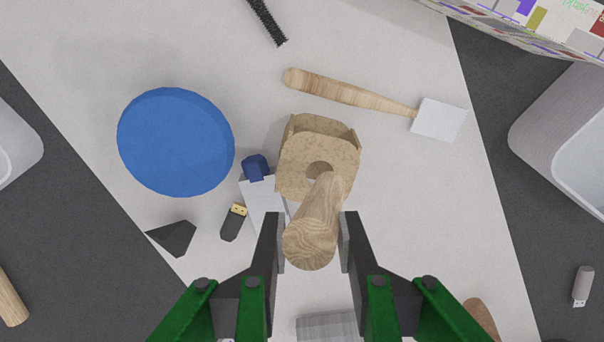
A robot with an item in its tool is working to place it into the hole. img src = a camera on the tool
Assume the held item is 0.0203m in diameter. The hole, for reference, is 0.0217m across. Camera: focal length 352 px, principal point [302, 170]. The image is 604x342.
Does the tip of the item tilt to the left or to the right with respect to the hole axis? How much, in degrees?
6 degrees right
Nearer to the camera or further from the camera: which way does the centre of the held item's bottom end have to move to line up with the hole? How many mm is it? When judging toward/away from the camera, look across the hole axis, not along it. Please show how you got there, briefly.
Tip at [329, 186], hole at [319, 174]
Gap along the axis ≈ 32.7 mm
Pushed straight in, it lands at [326, 166]
Its miss has a component of 7.1 px nearer to the camera
Scale that way ≈ 1.21 px/mm
Offset = 7.1 / 1.21 = 5.9 mm
Answer: 5.9 mm further
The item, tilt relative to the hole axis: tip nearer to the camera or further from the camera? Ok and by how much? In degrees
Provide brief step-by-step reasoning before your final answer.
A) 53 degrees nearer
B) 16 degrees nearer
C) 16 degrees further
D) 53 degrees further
If it were straight, the item would be seen about 28° from end-on
It's seen about 12° from end-on
Its tail end leans 28 - 12 = 16° nearer to the camera, so its tip points further from the camera
Answer: C
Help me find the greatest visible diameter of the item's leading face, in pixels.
31
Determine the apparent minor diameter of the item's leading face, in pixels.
30
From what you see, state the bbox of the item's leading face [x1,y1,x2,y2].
[314, 171, 345, 201]
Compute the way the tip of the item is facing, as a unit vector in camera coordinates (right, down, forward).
[0.15, -0.16, 0.98]
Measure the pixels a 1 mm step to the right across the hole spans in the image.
1.3
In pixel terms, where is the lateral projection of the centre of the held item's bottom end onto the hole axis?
[322, 195]
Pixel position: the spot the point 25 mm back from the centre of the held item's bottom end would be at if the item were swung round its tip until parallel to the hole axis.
[333, 205]
